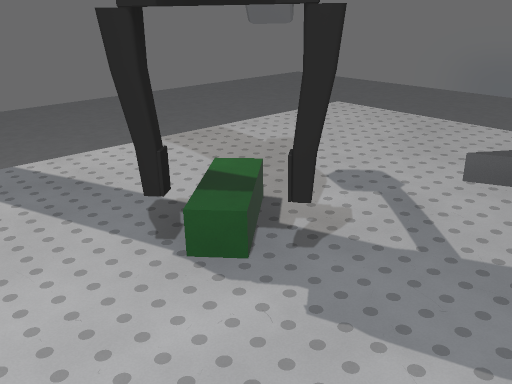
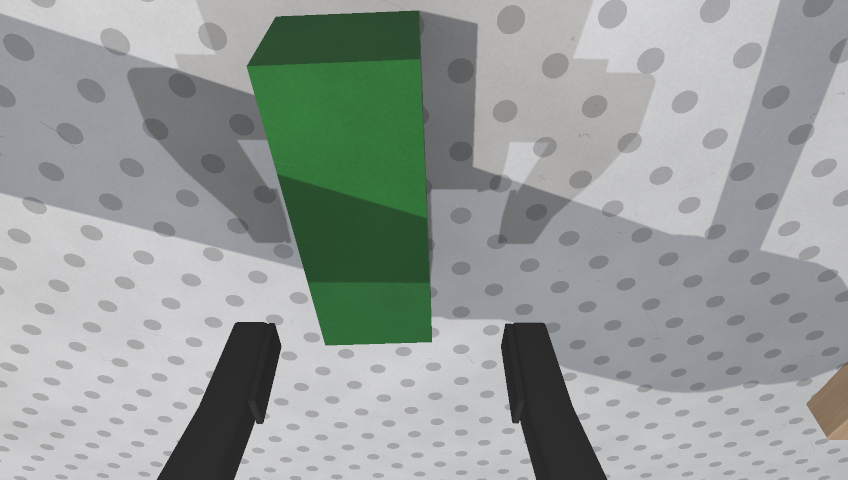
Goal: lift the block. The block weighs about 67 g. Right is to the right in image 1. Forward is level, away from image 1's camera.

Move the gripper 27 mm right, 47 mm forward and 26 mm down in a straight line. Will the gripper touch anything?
Yes.
